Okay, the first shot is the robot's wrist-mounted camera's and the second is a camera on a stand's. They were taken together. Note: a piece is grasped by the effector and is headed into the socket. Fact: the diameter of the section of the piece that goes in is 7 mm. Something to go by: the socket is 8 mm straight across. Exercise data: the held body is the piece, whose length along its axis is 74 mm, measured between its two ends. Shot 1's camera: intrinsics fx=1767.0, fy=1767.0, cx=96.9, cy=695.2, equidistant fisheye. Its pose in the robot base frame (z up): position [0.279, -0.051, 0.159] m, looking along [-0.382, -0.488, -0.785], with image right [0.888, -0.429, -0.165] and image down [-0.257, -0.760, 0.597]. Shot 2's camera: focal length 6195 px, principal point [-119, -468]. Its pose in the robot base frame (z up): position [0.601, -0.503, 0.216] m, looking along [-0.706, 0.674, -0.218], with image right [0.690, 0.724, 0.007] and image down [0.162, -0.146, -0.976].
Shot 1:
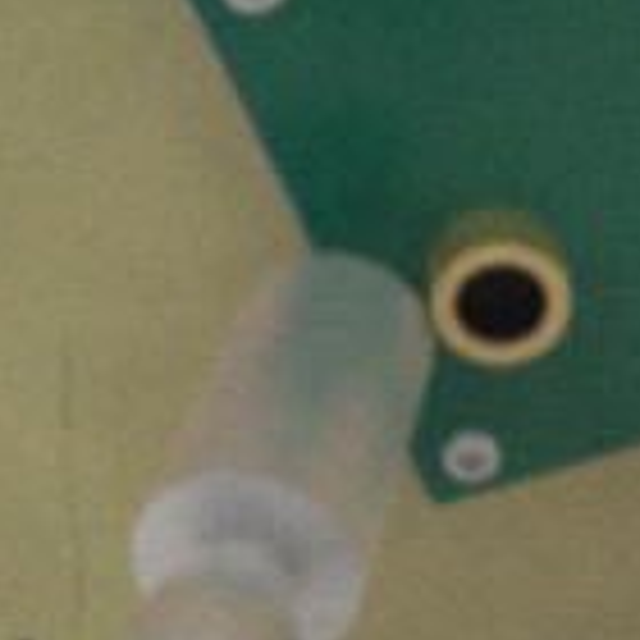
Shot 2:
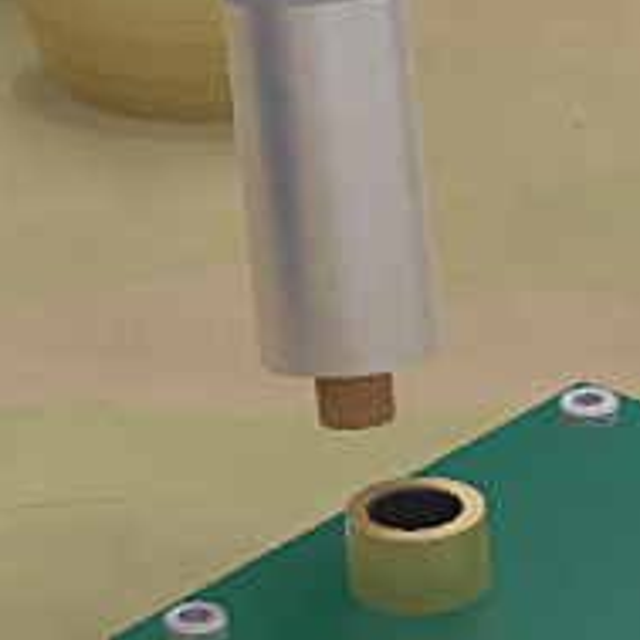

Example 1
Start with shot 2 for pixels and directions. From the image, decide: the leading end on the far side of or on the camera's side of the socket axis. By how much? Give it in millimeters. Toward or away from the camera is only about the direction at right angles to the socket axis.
far side, 13 mm
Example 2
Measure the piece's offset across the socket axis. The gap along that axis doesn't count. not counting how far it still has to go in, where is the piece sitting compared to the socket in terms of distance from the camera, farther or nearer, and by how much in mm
farther, 13 mm
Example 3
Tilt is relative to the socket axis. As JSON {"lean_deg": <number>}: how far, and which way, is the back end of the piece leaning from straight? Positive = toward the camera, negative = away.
{"lean_deg": -11}
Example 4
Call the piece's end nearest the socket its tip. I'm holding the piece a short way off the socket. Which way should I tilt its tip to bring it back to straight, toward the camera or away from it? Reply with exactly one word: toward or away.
away
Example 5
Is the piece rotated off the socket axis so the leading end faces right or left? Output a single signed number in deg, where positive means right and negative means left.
+2
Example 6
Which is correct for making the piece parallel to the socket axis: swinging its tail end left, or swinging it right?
right
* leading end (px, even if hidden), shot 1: [349, 306]
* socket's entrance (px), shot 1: [501, 305]
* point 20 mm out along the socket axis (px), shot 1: [519, 433]
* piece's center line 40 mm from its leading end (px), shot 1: [244, 574]
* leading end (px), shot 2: [357, 420]
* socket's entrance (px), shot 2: [414, 508]
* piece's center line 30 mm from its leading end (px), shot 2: [324, 94]
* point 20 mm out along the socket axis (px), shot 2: [401, 300]
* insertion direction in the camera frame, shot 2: [0.08, 0.95, 0.30]
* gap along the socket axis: 3 mm
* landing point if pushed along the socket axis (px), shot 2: [359, 446]
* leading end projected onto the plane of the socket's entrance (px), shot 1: [349, 291]
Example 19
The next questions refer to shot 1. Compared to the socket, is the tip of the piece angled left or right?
Right.
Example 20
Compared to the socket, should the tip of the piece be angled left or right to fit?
Left.
